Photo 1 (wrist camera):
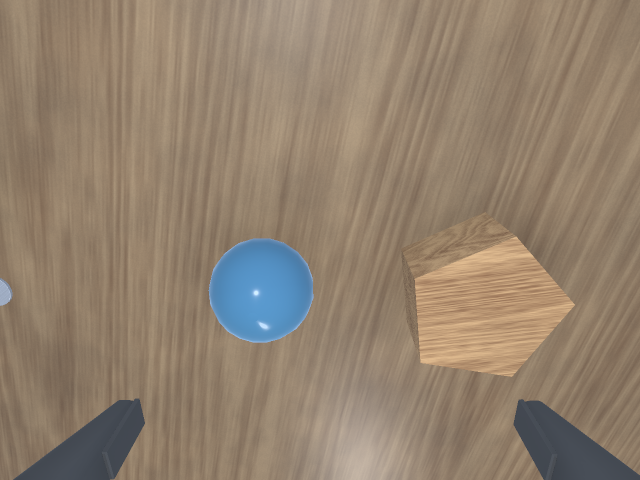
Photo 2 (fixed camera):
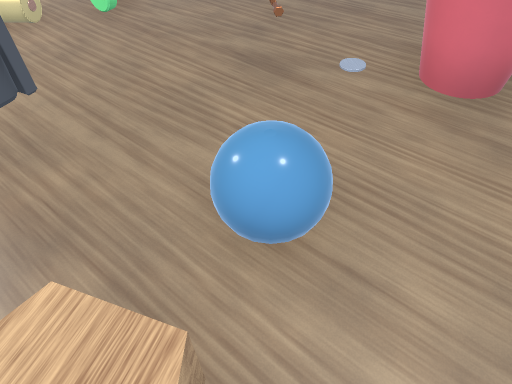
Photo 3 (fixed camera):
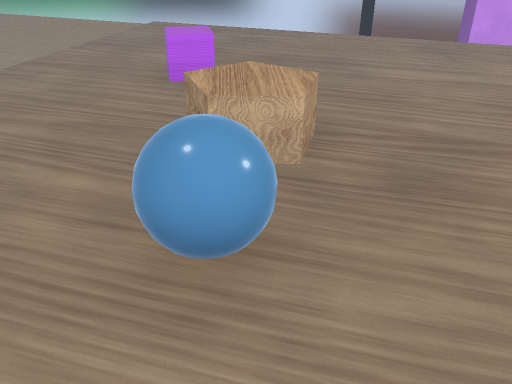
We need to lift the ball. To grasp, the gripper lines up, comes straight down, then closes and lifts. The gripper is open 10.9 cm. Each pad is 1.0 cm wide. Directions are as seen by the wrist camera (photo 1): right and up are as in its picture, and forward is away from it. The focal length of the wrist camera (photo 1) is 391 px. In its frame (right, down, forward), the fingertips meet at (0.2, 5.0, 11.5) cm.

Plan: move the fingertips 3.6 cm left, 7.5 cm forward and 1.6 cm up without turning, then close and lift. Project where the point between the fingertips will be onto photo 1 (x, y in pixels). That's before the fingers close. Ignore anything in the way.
(250, 309)

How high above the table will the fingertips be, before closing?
5.3 cm

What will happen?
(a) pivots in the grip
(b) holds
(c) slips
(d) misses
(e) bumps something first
c

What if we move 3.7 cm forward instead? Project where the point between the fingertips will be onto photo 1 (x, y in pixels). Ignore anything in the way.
(325, 369)

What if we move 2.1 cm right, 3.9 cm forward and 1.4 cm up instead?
(378, 333)

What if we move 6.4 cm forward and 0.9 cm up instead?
(324, 330)

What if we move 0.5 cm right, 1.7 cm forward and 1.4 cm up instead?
(341, 348)
